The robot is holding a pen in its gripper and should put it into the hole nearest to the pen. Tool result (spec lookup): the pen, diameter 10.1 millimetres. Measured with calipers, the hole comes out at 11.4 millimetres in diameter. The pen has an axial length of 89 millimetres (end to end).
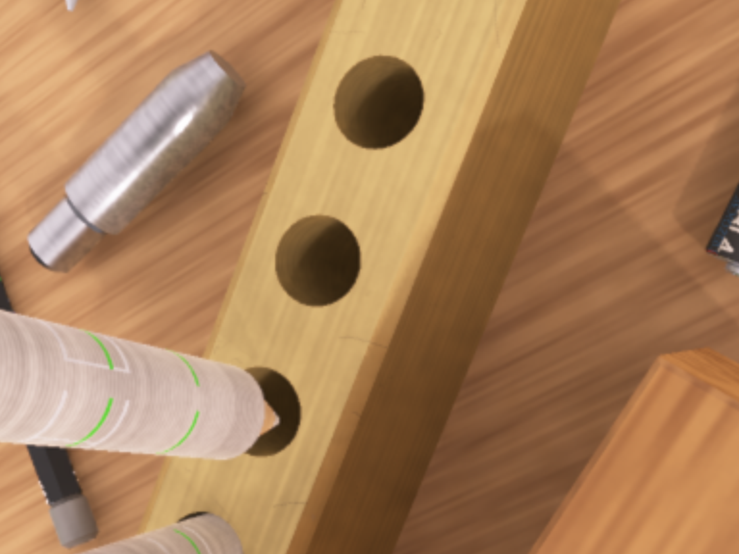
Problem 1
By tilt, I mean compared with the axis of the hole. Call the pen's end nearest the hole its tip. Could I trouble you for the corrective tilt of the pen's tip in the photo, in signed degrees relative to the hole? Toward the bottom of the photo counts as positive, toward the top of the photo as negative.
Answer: -8.0°

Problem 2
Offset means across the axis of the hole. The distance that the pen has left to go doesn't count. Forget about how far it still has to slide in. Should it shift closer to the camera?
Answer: No

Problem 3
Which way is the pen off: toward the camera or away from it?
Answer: Toward the camera, 6.1 mm.

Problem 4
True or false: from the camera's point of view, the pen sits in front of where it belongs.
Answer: True

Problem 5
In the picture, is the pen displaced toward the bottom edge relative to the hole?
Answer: Yes
